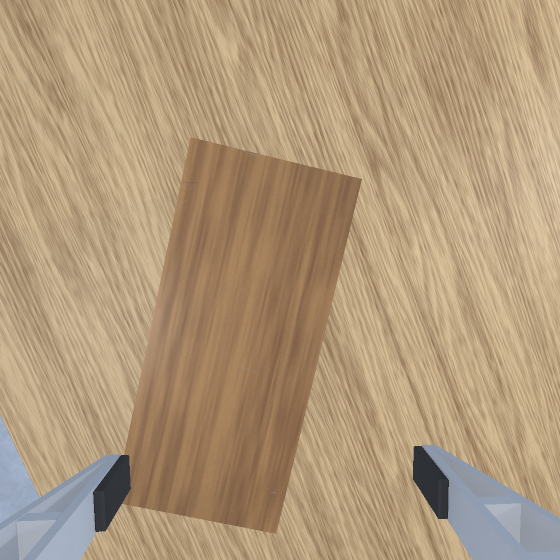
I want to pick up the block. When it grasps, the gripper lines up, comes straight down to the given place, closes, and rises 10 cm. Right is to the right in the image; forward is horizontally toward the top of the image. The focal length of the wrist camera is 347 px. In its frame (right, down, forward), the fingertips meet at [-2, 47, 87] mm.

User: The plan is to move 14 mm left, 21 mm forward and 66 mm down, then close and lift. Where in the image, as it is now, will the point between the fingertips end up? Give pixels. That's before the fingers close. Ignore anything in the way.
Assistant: [238, 329]

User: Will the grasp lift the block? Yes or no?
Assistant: Yes
